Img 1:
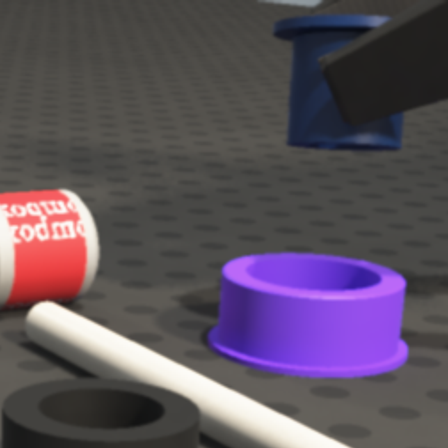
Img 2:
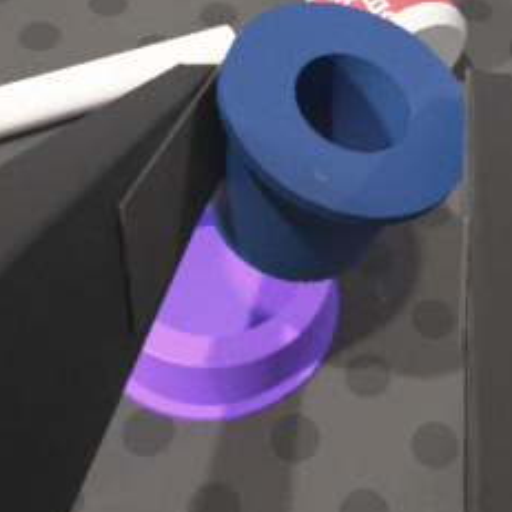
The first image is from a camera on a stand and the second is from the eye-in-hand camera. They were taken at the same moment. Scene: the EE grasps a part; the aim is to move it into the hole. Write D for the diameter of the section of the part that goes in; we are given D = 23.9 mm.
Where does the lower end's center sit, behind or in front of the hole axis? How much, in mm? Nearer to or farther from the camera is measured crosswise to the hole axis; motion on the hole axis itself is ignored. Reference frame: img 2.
In front, 6.1 mm
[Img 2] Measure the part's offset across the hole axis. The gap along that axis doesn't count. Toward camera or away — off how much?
6.1 mm toward the camera.
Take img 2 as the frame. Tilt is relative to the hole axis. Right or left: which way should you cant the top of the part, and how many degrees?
Left, 13 degrees
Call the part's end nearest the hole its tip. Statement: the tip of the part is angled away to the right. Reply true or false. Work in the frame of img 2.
false
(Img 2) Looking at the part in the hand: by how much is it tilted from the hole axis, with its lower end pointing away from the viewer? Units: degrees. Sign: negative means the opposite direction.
1
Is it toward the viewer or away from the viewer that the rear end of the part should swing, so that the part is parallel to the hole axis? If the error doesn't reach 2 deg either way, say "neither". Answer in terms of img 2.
neither
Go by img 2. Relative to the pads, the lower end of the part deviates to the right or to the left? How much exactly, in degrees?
Left, 23 deg
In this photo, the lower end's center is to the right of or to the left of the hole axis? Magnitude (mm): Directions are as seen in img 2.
Right, 10.7 mm
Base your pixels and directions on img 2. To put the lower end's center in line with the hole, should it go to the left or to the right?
Left
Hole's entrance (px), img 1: [313, 274]
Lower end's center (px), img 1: [343, 146]
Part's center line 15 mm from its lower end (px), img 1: [348, 73]
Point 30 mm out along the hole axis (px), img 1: [326, 128]
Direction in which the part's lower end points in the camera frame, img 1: [-0.04, 0.99, 0.14]
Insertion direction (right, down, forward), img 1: [-0.04, 0.93, 0.36]
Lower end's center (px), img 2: [293, 205]
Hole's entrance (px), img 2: [216, 255]
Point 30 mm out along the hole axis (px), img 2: [219, 142]
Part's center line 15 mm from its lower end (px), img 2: [328, 145]
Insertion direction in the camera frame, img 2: [-0.18, 0.62, 0.76]
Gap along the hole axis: 24.9 mm
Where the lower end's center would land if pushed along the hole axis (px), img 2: [282, 292]
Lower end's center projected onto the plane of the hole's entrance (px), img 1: [332, 262]
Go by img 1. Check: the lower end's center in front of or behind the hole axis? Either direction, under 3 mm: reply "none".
Behind
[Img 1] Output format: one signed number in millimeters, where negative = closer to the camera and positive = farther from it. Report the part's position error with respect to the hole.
11.7
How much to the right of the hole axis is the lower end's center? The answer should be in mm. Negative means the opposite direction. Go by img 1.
3.8
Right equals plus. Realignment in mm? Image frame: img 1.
-3.8 mm
